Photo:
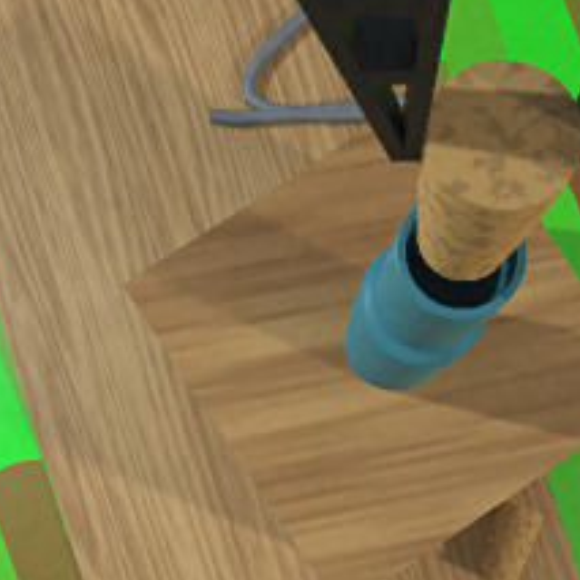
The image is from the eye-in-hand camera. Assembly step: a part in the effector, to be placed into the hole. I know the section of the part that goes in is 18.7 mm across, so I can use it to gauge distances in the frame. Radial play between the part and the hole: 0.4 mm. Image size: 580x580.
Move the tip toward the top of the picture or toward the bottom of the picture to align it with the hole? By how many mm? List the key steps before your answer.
Tip at [463, 236], hole at [461, 253]
Gap along the axis ≈ 2.4 mm
Pushed straight in, it lands at [460, 240]
Its miss has a component of 12.6 px toward the top of the picture
Scale that way ≈ 5.77 px/mm
Offset = 12.6 / 5.77 = 2.2 mm
Answer: down, 2.2 mm

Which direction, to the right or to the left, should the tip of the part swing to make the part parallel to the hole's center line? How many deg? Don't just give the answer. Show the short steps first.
Tip at [463, 236]
30 mm back along its center line: [497, 152]
If it were straight, that would be at [512, 169]
The difference has a component of 14.2 px to the left
At about 7.58 px/mm, that's 14.2 / 7.58 = 1.9 mm
Its upper end leans asin(1.9 / 30) = 4° that way, so its tip points to the right
Answer: left, 4°

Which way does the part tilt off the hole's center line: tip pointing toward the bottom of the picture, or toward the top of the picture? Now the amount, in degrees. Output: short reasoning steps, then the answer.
Tip at [463, 236]
30 mm back along its center line: [497, 152]
If it were straight, that would be at [512, 169]
The difference has a component of 17.7 px toward the top of the picture
At about 7.56 px/mm, that's 17.7 / 7.56 = 2.3 mm
Its upper end leans asin(2.3 / 30) = 4° that way, so its tip points toward the bottom of the picture
Answer: down, 4°

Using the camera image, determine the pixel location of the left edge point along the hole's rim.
[405, 252]

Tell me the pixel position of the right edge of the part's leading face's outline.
[509, 236]

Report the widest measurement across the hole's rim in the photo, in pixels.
114 px

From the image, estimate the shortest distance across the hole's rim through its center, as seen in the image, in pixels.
110 px

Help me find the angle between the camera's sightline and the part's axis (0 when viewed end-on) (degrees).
22°
